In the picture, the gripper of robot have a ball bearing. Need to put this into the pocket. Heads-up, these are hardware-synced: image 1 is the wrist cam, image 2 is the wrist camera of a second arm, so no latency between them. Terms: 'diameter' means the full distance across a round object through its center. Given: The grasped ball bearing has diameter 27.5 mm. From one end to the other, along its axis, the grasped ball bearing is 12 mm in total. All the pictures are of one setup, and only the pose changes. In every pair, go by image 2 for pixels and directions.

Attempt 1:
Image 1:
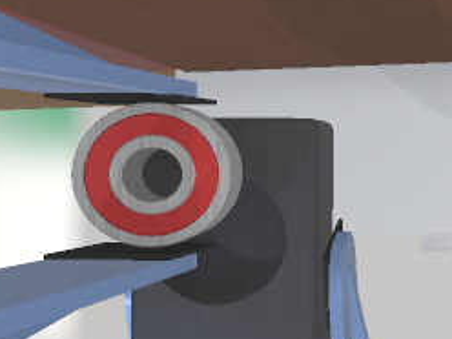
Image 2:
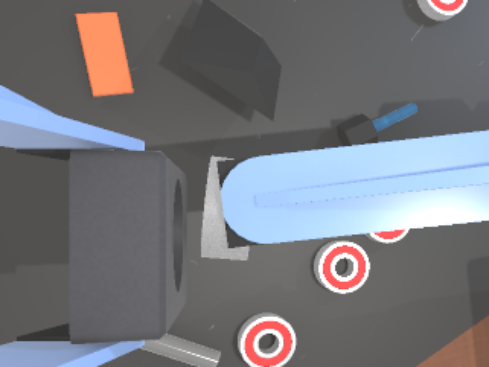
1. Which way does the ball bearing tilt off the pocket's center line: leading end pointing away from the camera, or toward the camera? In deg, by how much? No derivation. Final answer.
0 degrees
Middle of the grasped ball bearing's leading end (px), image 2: (206, 206)
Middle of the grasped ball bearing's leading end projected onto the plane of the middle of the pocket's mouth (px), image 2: (183, 206)
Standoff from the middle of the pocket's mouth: 5.9 mm

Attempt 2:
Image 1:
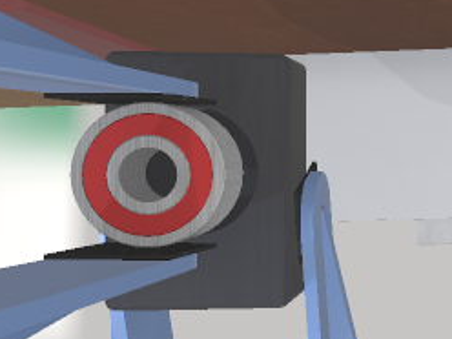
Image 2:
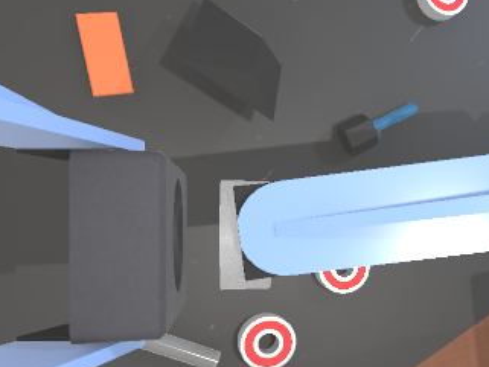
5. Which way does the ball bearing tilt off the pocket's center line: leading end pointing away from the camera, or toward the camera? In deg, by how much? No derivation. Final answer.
0 degrees
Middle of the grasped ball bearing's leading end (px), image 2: (220, 234)
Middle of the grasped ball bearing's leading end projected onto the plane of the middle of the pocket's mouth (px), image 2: (178, 235)
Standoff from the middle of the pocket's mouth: 9.8 mm

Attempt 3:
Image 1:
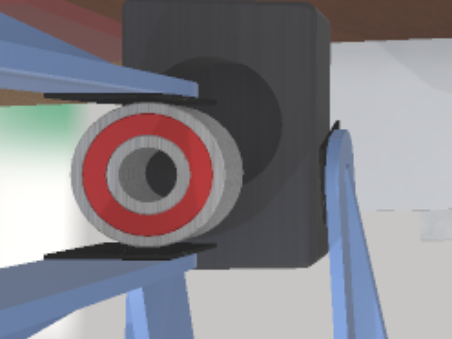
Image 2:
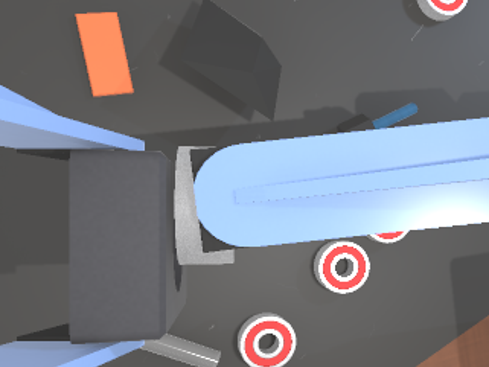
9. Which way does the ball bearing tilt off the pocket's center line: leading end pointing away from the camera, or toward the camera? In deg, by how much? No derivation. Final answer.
0 degrees
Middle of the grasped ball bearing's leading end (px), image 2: (180, 205)
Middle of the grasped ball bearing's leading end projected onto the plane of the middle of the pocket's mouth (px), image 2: (174, 205)
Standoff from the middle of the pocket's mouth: 1.2 mm
